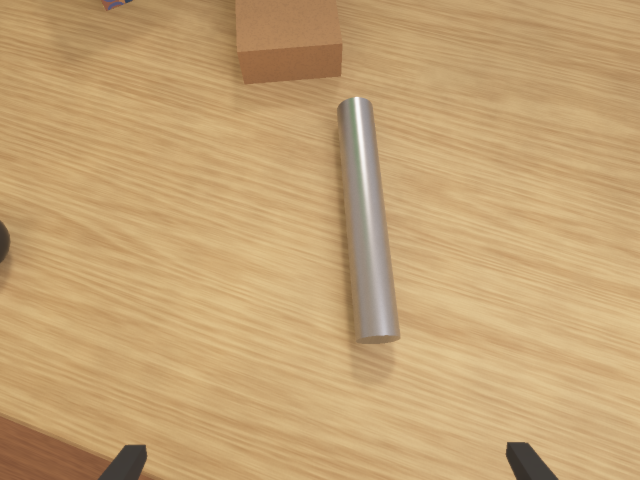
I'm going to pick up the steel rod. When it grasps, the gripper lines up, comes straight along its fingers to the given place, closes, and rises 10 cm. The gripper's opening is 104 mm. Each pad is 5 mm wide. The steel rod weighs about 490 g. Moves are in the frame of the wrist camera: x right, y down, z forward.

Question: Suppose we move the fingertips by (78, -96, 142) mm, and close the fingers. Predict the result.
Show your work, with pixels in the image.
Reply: Open fingertips: (365, 181) and (539, 179)
Their height above the table: 10 mm
Way in: a finger hits the steel rod at (365, 190).
Answer: A finger hits the steel rod on the way in.

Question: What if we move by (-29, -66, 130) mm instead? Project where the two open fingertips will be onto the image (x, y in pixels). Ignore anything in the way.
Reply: (182, 231) and (363, 230)

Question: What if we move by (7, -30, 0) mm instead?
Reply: (170, 345) and (530, 342)

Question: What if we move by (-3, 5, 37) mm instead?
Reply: (177, 417) and (457, 416)
